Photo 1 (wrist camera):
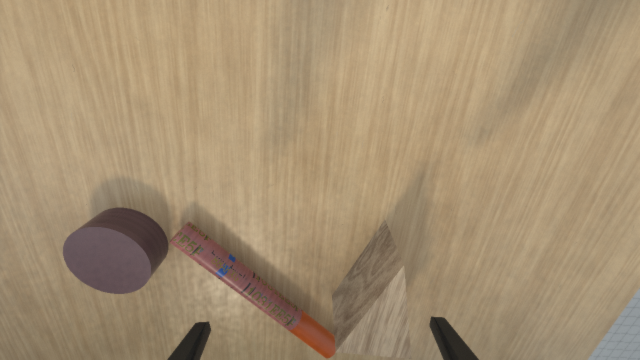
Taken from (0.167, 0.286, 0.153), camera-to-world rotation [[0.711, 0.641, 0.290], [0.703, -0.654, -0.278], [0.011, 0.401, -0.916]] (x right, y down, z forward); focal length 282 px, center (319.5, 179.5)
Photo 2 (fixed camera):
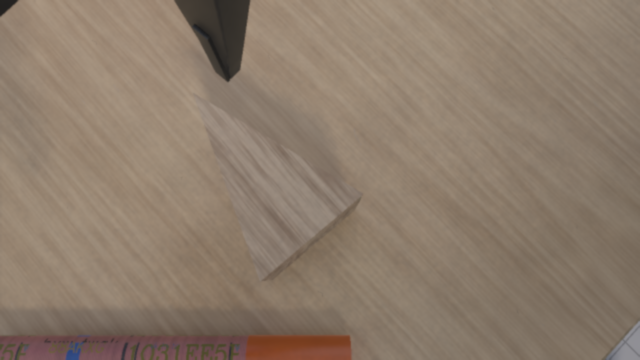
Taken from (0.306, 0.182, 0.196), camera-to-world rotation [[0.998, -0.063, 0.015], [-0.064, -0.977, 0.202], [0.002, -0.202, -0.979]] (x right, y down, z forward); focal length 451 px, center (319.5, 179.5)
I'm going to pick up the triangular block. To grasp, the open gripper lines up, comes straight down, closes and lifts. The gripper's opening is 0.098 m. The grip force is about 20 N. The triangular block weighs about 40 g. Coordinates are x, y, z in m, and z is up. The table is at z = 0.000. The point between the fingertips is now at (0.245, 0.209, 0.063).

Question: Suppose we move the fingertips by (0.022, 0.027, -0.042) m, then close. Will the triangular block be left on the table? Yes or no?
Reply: No

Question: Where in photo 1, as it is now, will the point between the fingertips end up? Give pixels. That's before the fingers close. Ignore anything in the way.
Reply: (380, 255)

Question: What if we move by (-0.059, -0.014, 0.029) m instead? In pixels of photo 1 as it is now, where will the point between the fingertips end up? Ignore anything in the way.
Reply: (151, 335)

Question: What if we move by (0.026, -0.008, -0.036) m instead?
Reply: (340, 299)

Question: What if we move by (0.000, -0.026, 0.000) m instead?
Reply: (281, 351)

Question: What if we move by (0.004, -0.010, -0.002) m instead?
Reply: (312, 333)

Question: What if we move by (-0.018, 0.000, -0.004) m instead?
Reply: (291, 296)

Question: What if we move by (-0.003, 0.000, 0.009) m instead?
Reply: (315, 338)

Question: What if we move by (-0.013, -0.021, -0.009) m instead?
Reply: (270, 315)

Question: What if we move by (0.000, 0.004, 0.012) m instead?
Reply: (327, 345)
